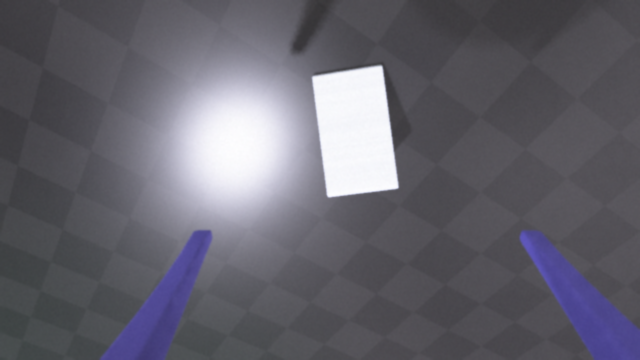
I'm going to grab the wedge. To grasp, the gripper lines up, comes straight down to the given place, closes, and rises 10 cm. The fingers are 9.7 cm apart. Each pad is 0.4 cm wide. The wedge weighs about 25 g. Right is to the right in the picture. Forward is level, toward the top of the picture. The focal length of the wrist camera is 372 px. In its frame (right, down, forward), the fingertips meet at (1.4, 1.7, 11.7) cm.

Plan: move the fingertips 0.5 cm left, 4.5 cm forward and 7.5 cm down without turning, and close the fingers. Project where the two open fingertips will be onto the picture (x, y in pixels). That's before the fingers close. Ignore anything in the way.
(233, 42) and (460, 39)

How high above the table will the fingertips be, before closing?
0.9 cm

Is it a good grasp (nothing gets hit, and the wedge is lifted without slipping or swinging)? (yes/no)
no

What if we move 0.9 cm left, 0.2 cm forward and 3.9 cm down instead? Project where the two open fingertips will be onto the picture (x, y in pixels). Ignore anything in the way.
(216, 169) and (456, 168)

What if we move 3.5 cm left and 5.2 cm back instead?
(143, 337) and (392, 340)
